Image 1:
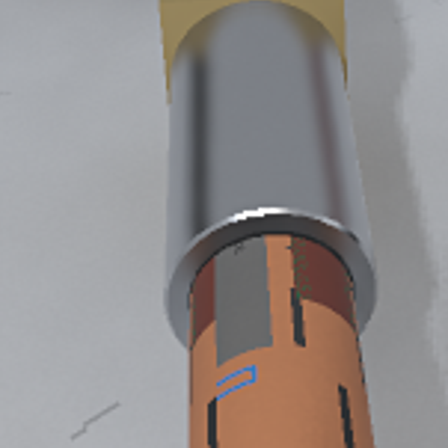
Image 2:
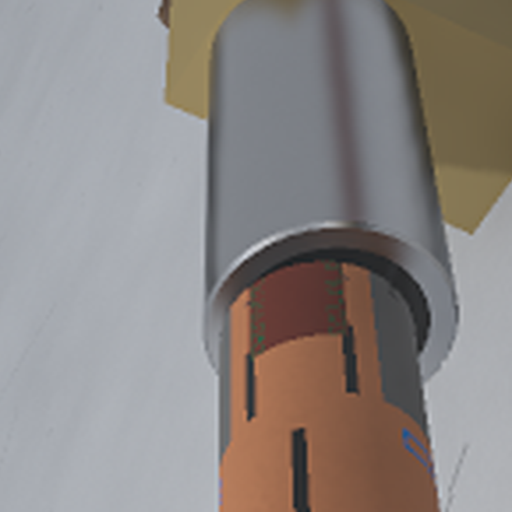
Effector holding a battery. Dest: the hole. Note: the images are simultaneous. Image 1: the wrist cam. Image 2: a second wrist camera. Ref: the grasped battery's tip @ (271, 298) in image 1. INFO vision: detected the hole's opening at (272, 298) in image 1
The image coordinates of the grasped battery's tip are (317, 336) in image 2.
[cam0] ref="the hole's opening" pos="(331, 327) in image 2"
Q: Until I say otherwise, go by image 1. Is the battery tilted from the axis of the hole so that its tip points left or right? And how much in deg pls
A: 0 degrees
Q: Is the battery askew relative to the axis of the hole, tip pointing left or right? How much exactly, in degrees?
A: 0 degrees
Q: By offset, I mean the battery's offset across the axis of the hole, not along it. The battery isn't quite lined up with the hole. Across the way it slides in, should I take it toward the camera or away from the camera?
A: away
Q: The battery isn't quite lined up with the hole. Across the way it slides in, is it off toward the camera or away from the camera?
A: toward
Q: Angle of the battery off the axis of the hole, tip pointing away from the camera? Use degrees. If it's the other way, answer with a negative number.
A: 0
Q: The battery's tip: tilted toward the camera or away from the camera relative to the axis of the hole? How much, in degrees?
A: 0 degrees
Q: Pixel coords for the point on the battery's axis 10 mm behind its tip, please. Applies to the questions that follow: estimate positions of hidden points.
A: (275, 368)
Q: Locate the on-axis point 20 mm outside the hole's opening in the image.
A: (282, 445)
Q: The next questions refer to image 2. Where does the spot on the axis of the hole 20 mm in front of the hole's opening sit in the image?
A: (345, 500)
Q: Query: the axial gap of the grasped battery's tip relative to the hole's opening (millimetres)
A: 1.8
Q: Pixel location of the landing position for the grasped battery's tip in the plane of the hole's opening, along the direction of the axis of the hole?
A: (316, 322)
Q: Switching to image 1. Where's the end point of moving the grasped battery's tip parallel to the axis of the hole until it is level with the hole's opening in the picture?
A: (270, 286)
